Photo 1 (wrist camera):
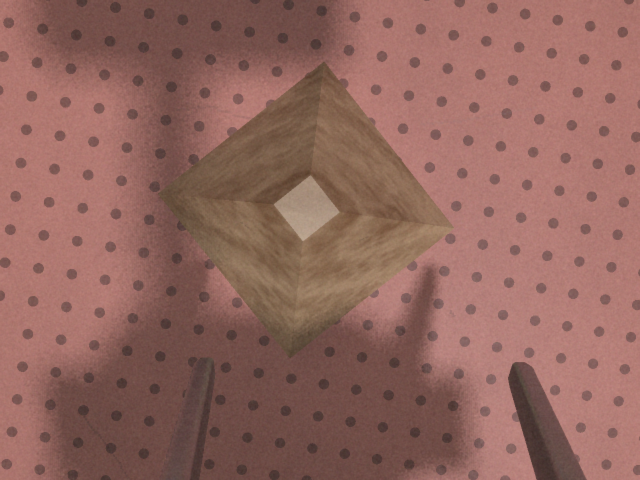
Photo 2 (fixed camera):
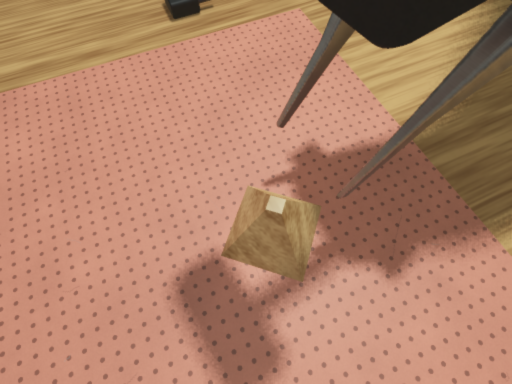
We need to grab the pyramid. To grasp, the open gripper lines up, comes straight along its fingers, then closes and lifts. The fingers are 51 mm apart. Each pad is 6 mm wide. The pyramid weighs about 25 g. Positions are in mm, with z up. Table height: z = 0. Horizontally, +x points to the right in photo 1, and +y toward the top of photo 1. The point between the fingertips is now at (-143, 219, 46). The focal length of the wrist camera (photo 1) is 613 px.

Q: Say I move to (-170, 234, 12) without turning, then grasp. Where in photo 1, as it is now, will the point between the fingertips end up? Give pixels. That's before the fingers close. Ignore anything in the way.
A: (232, 263)

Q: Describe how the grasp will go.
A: A finger hits the pyramid on the way in.
